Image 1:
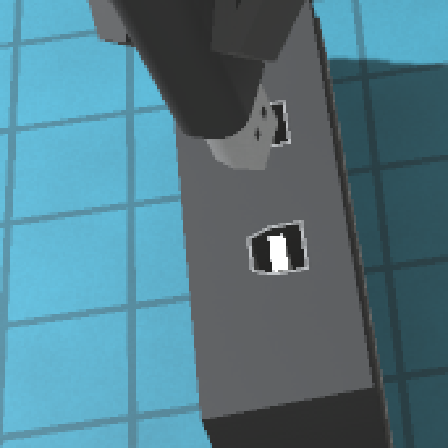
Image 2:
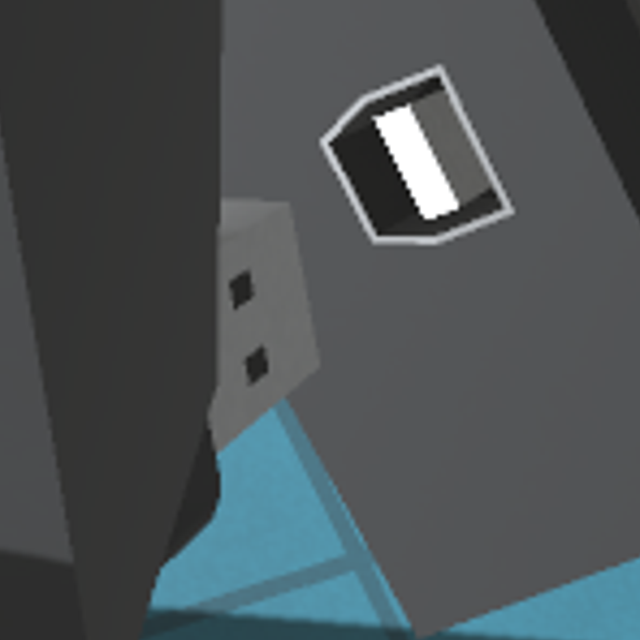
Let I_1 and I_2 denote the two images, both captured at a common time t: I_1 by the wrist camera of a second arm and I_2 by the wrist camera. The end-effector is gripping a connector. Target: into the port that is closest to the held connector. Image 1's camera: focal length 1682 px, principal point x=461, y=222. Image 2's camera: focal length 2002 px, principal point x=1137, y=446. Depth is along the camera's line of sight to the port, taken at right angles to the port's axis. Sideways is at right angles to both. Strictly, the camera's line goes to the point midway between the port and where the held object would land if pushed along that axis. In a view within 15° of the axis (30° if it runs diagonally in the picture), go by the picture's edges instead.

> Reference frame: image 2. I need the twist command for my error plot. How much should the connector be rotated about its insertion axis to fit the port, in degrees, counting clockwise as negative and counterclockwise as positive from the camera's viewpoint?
21°

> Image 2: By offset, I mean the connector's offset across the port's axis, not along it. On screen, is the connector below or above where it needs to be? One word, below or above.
below
